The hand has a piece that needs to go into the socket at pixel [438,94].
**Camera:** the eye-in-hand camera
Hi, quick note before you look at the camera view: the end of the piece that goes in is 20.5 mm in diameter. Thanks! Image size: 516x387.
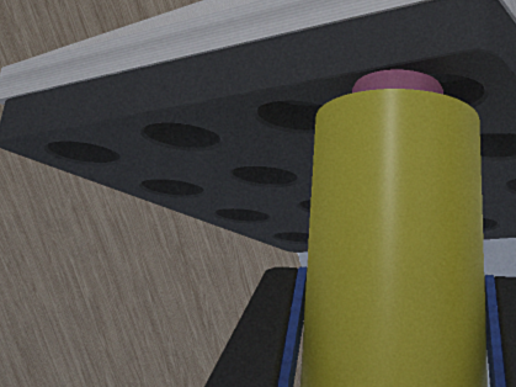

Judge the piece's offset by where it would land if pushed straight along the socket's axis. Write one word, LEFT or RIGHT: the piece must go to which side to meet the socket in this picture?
RIGHT

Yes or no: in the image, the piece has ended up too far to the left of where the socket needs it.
Yes

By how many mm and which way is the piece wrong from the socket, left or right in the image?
10 mm left

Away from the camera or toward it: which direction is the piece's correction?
Away from the camera.

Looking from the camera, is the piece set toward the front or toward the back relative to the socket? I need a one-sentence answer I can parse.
It is set toward the front.

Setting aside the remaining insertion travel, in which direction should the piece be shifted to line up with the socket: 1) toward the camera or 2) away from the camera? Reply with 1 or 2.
2
